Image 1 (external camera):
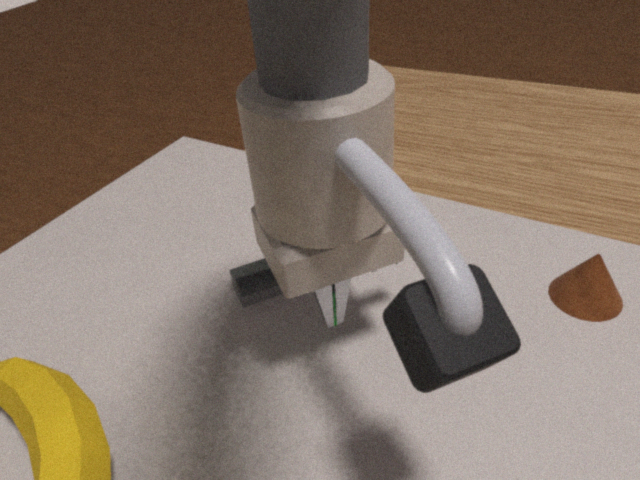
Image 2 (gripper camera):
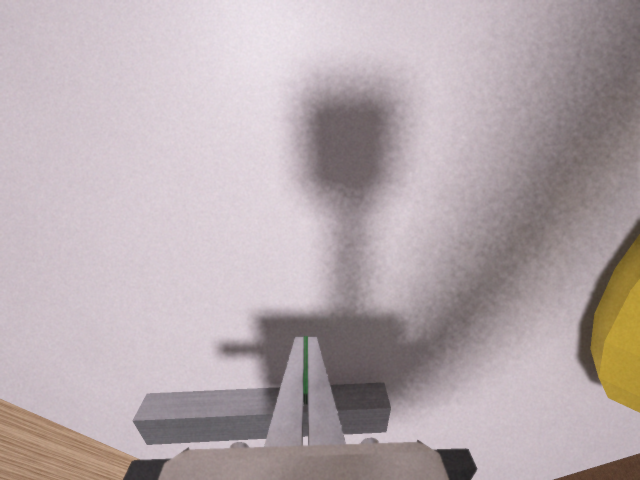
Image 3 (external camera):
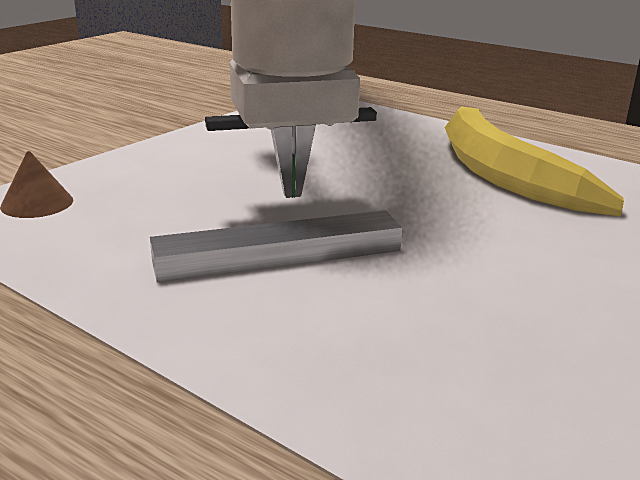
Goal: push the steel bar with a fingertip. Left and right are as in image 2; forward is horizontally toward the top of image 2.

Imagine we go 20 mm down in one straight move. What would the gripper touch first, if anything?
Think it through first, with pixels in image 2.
Path of the gripper's tip: (305, 341) to (306, 310)
Height above the table: 9 mm to -11 mm
After 10 mm, a finger hits the table at (307, 320).
Answer: The table
